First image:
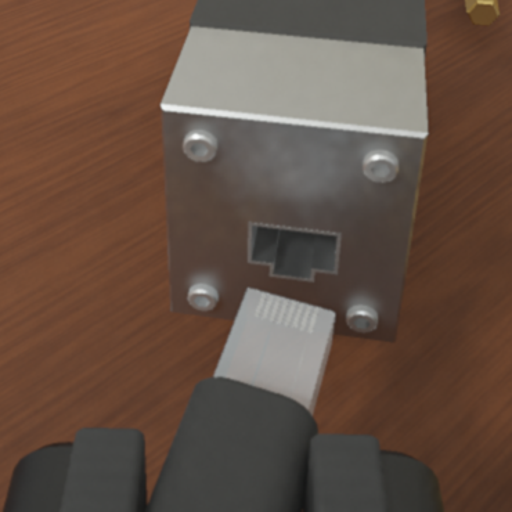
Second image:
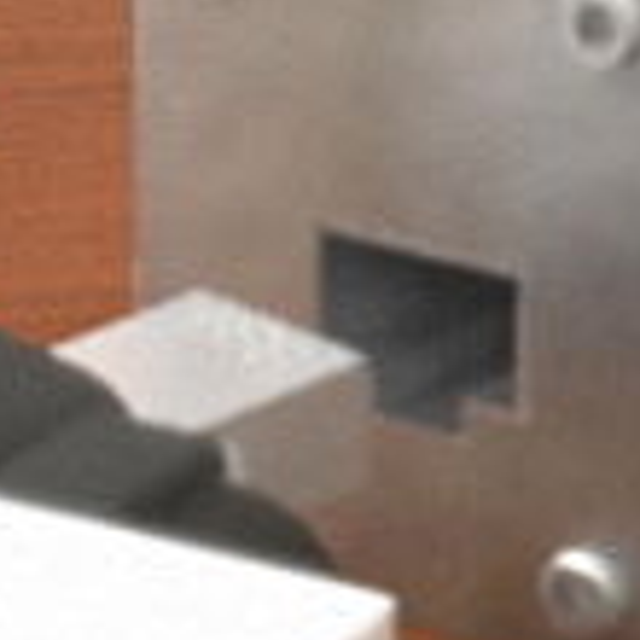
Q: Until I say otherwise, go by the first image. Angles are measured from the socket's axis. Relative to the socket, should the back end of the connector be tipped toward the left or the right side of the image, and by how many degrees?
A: Toward the right side, 9 degrees

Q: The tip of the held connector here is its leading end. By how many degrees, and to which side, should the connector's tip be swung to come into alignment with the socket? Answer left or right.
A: 9 degrees, left

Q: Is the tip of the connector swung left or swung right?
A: It's swung right.

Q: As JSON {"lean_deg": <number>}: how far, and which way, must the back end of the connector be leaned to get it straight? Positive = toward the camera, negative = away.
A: {"lean_deg": 2}

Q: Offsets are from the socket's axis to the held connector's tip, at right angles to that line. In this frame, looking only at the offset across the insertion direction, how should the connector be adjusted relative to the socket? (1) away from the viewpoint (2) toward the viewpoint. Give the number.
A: 1

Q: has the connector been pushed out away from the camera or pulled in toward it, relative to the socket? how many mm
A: pulled in toward the camera, 1 mm

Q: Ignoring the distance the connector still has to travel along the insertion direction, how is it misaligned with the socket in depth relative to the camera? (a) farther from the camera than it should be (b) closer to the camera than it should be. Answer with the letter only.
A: b

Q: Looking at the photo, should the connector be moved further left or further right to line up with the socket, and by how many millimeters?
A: Further left, 1 mm

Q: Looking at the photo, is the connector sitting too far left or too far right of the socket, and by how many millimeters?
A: Too far right, 1 mm

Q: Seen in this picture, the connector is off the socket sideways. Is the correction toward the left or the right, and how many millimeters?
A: Toward the left, 1 mm
